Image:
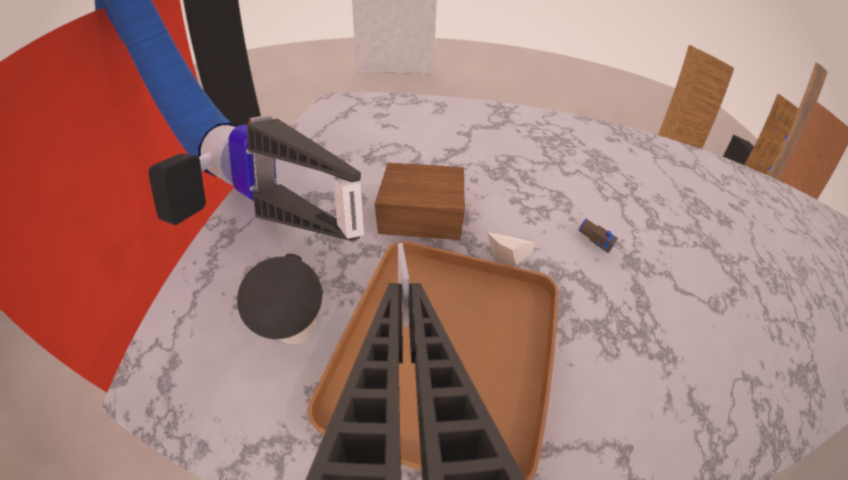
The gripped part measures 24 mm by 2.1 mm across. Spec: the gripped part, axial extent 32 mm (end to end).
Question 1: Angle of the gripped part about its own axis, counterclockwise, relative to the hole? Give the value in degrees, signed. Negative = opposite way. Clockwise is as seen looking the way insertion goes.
-2
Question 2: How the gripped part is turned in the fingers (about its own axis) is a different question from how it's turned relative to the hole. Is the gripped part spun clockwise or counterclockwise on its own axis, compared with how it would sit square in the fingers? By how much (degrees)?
0°
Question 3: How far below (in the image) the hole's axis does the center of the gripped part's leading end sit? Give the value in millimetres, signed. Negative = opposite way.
13
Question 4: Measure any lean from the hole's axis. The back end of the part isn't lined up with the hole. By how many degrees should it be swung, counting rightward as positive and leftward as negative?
+20°
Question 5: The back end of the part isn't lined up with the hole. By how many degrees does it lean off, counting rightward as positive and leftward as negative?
-20°
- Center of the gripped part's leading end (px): [400, 265]
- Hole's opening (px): [353, 211]
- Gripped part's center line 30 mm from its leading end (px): [405, 301]
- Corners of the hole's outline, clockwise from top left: [349, 191], [354, 191], [357, 230], [352, 231]
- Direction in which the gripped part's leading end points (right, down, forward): [-0.14, -0.42, 0.90]
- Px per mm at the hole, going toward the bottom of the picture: 1.6
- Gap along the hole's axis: 50 mm
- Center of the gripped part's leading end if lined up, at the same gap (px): [385, 244]
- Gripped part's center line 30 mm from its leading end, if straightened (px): [430, 297]
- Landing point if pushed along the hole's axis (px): [366, 229]
